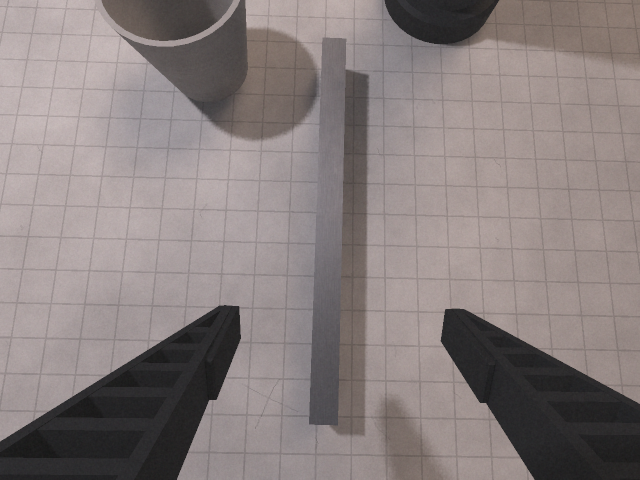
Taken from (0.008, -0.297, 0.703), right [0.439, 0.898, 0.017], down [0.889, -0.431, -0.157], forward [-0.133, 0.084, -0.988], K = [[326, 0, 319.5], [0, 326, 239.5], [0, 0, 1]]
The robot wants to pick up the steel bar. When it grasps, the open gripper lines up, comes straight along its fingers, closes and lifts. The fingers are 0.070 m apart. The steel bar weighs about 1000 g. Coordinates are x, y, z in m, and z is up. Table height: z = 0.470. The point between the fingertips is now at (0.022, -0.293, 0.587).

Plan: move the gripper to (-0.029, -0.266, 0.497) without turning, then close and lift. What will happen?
It's held firmly, and lifts cleanly.

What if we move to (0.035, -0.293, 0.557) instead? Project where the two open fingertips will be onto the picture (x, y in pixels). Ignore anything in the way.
(268, 343) and (430, 345)

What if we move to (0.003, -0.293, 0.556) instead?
(238, 276) and (394, 279)

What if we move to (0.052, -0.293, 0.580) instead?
(280, 399) and (476, 401)

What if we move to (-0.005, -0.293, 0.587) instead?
(209, 251) and (405, 255)

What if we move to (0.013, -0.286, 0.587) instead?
(248, 291) and (446, 294)

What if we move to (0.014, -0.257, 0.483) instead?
(318, 273) and (422, 275)

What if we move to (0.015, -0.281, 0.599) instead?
(257, 290) and (477, 294)

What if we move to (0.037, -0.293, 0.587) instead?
(258, 363) and (464, 366)
